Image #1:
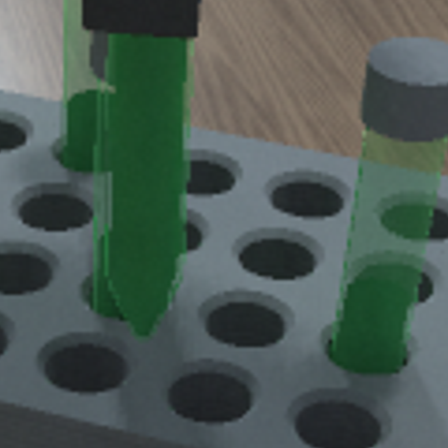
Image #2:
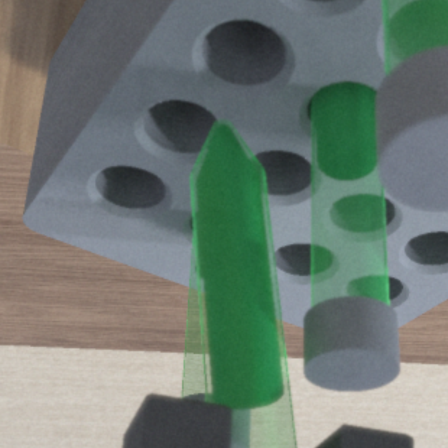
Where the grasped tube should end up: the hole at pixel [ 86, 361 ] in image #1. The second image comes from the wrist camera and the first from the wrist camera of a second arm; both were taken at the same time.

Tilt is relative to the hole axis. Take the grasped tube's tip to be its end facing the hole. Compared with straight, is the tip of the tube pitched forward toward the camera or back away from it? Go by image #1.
The tip is pitched forward toward the camera.

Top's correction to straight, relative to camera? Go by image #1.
7° toward the camera.

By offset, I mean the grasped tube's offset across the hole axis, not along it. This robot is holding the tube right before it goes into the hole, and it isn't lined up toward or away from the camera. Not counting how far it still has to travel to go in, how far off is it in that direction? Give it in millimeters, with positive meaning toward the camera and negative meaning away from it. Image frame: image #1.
+1.0 mm

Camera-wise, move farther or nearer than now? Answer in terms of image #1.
Farther

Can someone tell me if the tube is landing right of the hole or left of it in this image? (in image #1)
It's landing right of it.

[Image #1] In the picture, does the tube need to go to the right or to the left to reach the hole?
It needs to go to the left.
